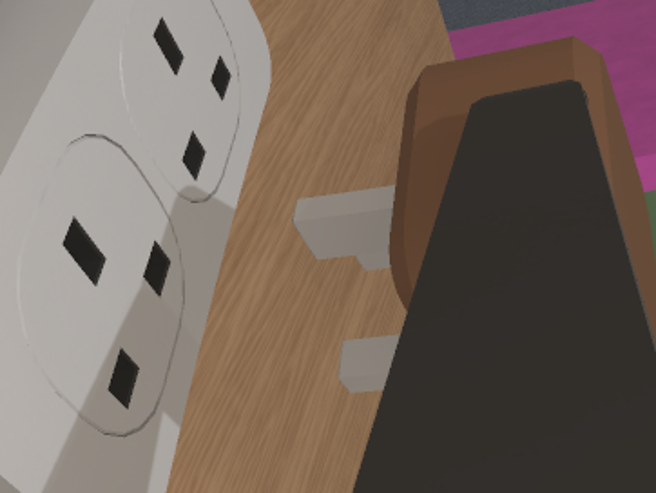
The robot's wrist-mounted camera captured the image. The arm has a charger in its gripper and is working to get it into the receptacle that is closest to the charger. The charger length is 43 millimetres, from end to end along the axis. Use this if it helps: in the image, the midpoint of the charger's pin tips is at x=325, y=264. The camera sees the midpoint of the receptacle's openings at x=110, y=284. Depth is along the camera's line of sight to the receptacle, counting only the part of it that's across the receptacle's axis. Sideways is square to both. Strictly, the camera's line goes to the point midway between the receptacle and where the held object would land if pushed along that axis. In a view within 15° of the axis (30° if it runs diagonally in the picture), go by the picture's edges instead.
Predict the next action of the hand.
It's lined up and straight, so push it straight in.
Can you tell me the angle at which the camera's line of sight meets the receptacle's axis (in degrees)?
56°
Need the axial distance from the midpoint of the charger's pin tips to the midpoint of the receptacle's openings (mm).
35.9 mm
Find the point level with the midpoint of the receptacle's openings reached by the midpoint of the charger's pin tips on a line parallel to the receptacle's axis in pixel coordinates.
x=110, y=284
